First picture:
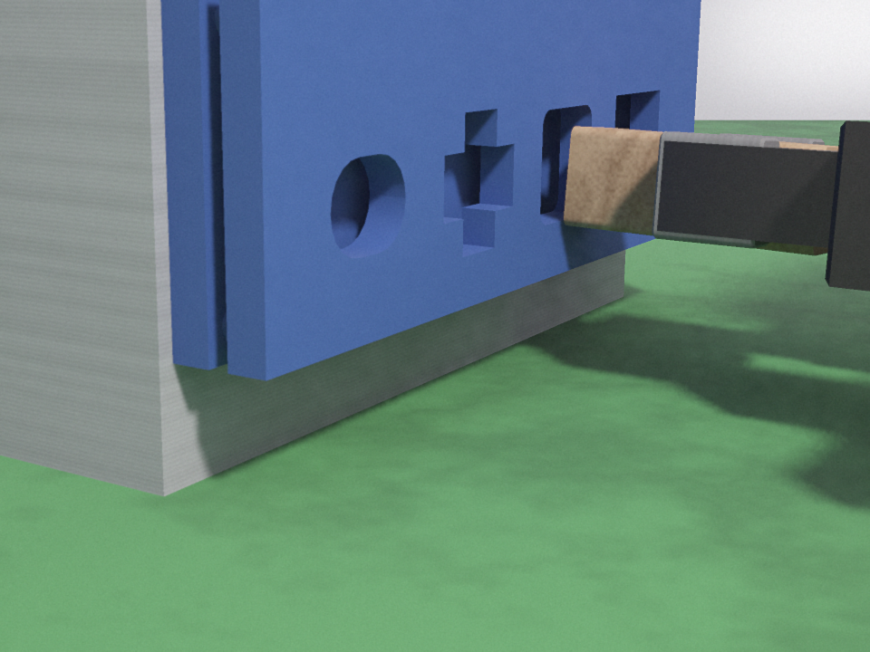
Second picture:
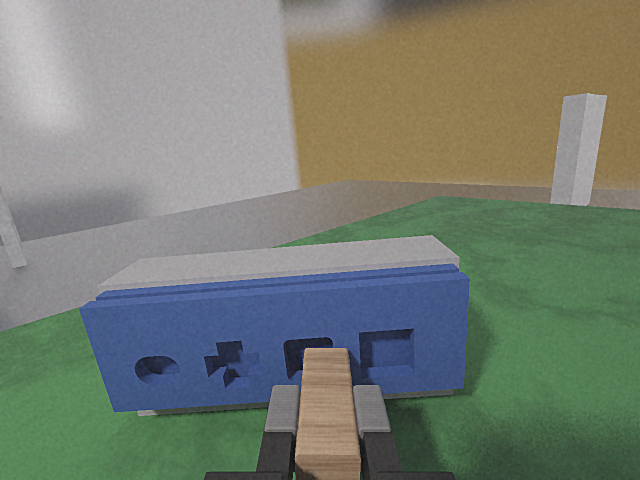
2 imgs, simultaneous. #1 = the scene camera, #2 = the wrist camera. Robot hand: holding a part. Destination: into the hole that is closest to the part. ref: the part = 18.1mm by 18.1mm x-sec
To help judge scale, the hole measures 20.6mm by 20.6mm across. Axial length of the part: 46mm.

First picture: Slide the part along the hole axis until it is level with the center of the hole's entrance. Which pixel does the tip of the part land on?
(581,175)
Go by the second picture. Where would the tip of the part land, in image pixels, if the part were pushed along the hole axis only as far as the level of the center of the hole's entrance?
(326,363)
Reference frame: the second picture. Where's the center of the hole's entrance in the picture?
(309,359)
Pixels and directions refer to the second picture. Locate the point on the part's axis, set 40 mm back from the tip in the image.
(327,458)
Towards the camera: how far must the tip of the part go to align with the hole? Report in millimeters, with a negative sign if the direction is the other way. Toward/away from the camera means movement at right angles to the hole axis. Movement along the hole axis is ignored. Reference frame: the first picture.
+7
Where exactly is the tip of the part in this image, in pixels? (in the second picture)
(326,366)
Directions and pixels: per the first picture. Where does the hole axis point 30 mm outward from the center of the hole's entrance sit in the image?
(724,176)
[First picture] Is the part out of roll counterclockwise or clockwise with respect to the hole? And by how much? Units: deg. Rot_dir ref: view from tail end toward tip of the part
clockwise, 5°
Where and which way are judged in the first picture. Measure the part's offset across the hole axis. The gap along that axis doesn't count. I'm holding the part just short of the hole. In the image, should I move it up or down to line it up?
up
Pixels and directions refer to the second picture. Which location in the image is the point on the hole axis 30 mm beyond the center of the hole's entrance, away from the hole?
(306,418)
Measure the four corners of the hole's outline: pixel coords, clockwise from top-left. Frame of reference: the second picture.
(282,340), (332,336), (335,378), (288,381)
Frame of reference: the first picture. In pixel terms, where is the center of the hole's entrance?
(566,163)
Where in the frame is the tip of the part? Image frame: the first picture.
(588,175)
